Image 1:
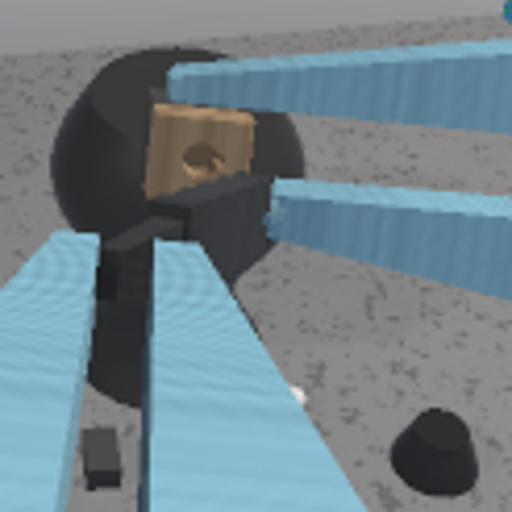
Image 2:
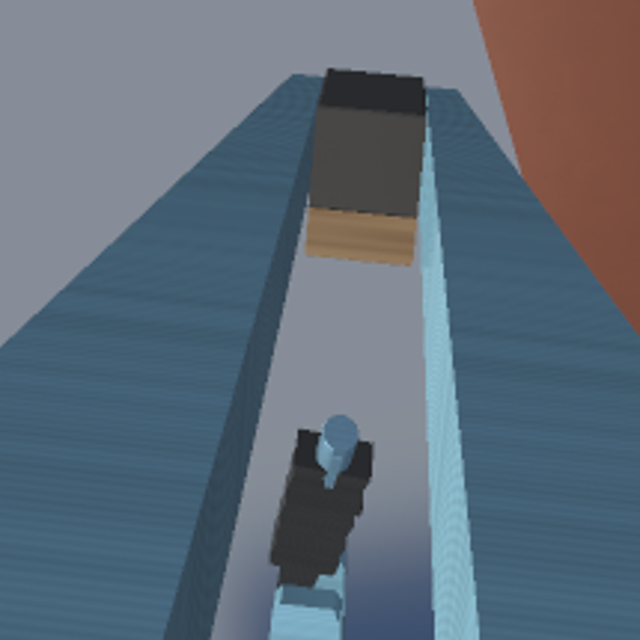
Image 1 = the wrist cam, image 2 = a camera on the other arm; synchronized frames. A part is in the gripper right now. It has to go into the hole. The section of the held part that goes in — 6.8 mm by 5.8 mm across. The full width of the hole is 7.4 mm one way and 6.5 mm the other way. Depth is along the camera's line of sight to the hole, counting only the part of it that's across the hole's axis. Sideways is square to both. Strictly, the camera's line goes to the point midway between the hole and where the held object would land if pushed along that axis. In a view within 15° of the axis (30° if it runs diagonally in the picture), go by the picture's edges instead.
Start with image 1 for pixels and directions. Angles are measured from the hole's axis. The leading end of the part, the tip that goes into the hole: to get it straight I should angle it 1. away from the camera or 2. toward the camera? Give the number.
2

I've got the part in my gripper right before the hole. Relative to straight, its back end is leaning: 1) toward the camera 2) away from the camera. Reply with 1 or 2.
1

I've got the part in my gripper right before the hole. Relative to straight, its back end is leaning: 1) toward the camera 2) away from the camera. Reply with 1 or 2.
1

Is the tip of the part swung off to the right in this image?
Yes.

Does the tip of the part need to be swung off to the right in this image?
No.

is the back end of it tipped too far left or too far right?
left

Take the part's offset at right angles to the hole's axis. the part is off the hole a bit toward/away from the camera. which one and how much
away, 3.3 mm

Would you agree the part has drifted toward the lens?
No

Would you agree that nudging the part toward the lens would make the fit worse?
No

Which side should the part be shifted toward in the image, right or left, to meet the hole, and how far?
Left, 6.0 mm

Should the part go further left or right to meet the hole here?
left
